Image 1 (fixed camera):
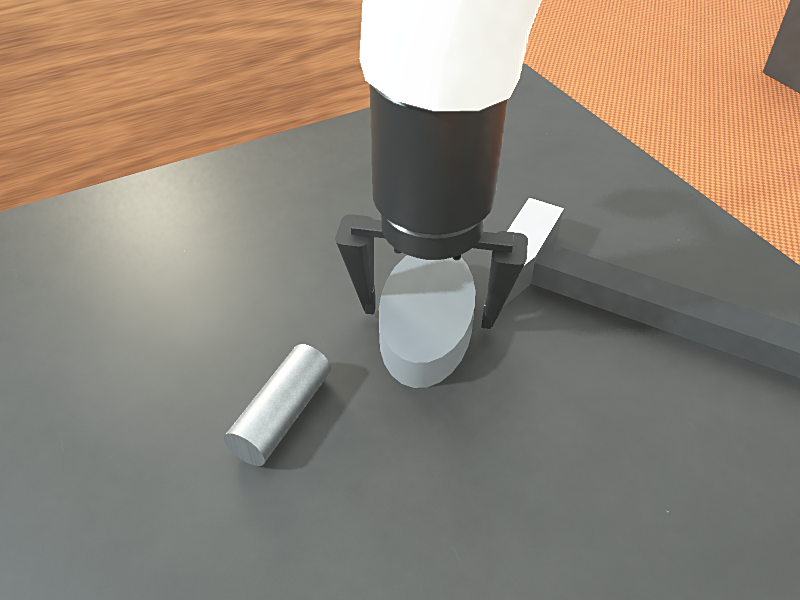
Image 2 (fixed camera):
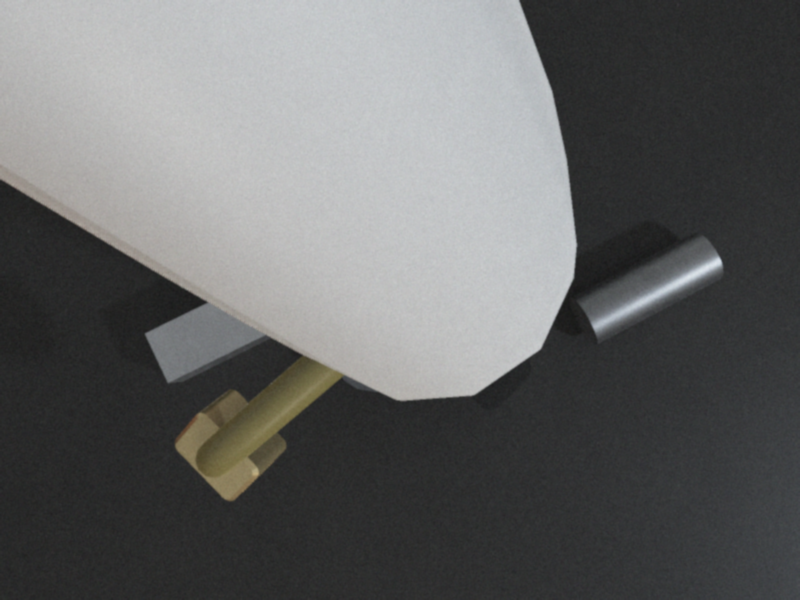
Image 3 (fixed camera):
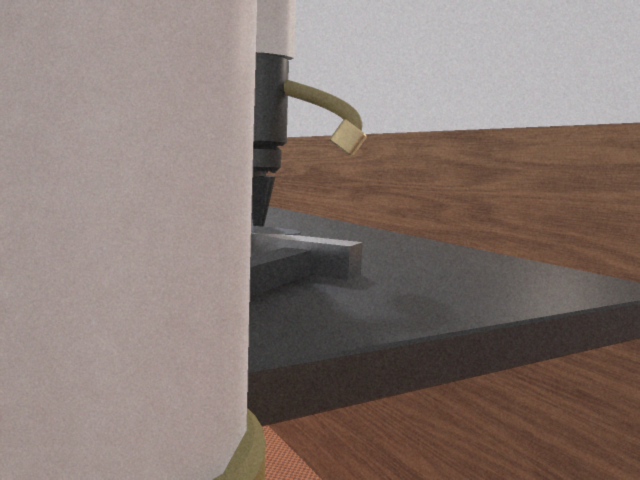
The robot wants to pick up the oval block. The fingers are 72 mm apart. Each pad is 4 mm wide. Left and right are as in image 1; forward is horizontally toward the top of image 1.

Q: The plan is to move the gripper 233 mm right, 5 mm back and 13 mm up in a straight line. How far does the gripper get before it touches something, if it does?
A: About 6 mm
